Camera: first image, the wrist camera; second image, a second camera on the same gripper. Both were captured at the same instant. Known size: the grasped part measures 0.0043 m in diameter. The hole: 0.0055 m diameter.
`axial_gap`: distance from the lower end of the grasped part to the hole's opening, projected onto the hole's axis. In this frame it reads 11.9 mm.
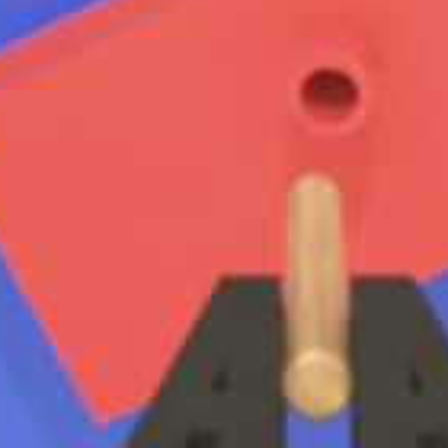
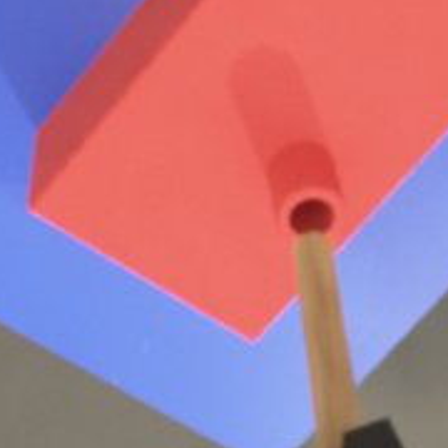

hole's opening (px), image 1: (329, 95)
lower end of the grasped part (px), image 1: (314, 199)
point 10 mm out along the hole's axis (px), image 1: (321, 138)
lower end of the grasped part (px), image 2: (312, 244)
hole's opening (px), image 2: (311, 218)
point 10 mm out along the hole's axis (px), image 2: (322, 269)
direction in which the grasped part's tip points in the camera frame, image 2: [-0.09, -0.53, 0.84]
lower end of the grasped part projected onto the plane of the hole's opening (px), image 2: (299, 185)
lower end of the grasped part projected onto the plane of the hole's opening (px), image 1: (324, 144)
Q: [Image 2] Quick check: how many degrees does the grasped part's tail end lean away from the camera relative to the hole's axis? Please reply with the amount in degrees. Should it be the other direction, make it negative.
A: 9
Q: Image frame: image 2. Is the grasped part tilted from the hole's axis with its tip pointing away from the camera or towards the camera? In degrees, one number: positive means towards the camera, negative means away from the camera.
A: 9
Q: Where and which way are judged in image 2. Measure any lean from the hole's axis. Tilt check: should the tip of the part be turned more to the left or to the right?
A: left
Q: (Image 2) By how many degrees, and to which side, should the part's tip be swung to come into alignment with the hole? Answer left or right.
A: 3 degrees, left
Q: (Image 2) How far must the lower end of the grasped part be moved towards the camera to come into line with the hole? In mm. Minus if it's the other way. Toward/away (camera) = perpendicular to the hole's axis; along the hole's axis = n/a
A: -4.7
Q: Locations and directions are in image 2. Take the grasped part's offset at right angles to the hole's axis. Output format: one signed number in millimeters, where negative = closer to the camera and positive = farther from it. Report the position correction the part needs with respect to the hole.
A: 4.7
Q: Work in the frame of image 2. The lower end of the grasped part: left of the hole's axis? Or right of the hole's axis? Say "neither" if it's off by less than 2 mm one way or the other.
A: neither
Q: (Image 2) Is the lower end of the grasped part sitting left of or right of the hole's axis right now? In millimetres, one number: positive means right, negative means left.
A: -0.6
